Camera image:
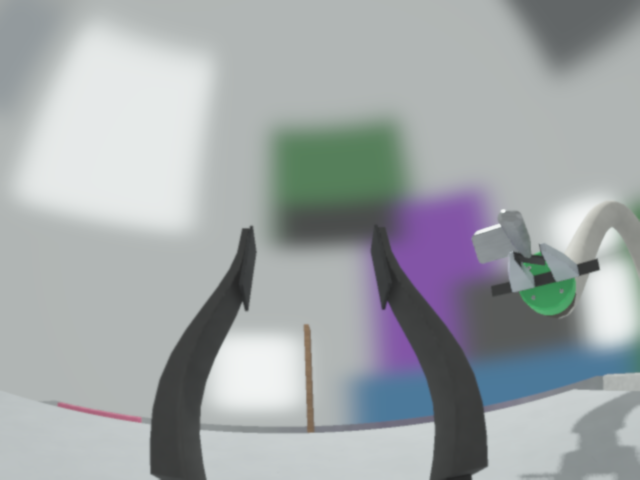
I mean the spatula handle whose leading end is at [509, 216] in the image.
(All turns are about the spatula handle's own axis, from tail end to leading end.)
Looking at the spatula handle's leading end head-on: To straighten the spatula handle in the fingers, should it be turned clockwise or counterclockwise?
counterclockwise
